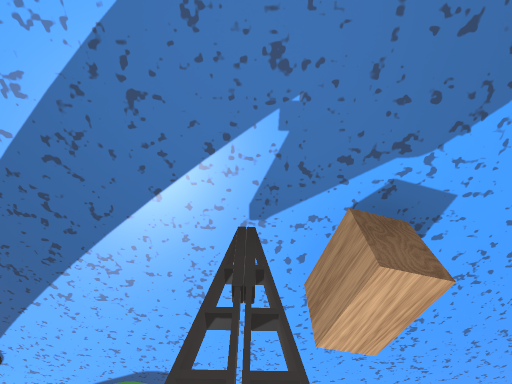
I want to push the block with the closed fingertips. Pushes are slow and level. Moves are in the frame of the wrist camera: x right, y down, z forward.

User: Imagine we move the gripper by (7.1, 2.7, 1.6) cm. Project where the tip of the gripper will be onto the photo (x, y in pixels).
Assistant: (351, 270)

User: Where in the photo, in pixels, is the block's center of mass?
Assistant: (362, 283)

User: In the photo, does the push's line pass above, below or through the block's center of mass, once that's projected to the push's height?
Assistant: Through it

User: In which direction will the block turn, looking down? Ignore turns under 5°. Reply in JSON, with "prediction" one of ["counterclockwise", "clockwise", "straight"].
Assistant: {"prediction": "straight"}

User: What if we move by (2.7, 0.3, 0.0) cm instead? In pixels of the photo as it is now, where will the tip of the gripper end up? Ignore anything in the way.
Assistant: (290, 240)
